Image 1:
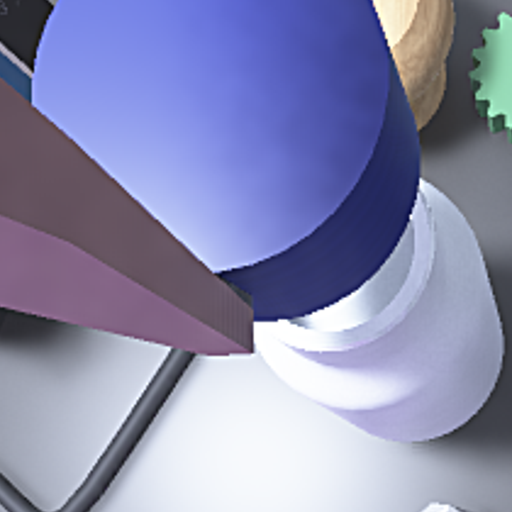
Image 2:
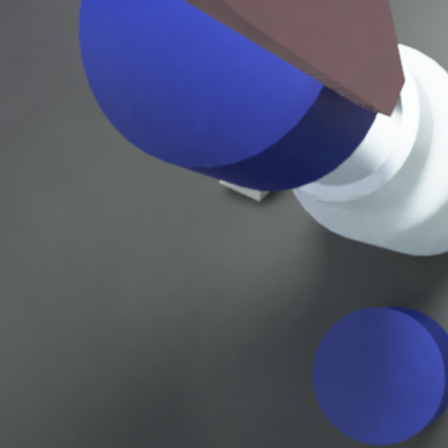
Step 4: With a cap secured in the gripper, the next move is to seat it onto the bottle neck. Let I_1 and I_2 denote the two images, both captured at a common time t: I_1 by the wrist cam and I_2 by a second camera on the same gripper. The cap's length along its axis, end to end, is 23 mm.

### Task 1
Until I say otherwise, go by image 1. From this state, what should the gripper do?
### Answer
It's lined up and straight, so slide it straight on.
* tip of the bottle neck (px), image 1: (328, 244)
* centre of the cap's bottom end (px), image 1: (270, 170)
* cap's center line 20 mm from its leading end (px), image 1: (216, 101)
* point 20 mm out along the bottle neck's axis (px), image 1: (295, 201)
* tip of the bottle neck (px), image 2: (336, 115)
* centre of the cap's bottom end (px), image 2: (273, 70)
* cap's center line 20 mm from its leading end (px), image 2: (216, 28)
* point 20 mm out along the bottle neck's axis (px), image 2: (299, 89)
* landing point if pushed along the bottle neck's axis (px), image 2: (336, 115)
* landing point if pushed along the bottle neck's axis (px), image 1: (328, 244)
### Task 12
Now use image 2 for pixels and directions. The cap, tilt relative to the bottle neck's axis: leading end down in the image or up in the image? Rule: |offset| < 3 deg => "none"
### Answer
none
